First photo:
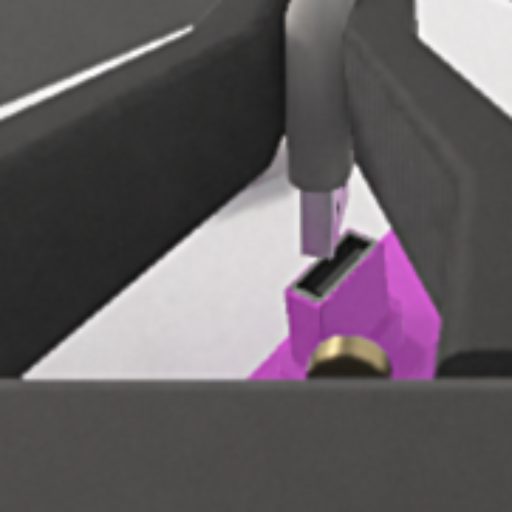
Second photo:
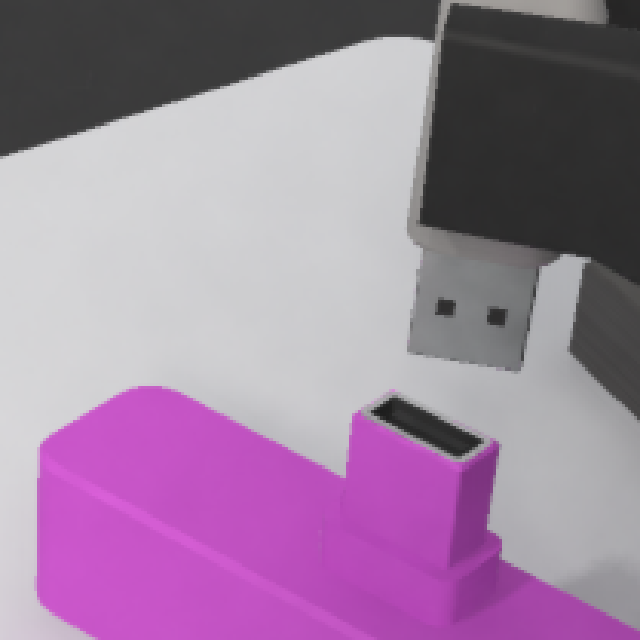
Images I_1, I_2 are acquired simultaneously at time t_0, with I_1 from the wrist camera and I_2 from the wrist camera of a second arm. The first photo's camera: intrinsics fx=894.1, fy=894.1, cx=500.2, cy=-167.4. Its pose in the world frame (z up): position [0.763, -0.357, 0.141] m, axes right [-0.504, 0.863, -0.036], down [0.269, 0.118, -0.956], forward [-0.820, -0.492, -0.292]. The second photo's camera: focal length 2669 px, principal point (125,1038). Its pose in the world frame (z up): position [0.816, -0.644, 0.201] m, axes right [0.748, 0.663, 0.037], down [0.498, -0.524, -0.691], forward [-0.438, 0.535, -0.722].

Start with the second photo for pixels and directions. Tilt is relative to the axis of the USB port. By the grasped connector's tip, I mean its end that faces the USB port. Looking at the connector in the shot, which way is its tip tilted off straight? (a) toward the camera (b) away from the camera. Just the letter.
a
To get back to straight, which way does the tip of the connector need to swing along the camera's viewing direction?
Away from the camera
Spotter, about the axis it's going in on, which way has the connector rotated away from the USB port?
Counterclockwise
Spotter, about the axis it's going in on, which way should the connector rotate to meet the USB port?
Clockwise
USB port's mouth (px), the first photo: (335,264)
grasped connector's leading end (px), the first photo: (325,226)
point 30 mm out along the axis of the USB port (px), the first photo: (315,88)
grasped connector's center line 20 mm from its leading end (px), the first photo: (326,107)
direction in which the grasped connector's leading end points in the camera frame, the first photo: [-0.07, 0.95, 0.31]
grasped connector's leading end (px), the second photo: (465,354)
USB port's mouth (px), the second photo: (426,427)
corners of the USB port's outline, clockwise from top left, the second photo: (367,413), (394,395), (485,441), (459,459)
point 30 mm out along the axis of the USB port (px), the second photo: (462,166)
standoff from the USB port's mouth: 9.4 mm
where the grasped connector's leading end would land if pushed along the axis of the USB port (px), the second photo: (453,431)
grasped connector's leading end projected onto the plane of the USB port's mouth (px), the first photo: (331,279)
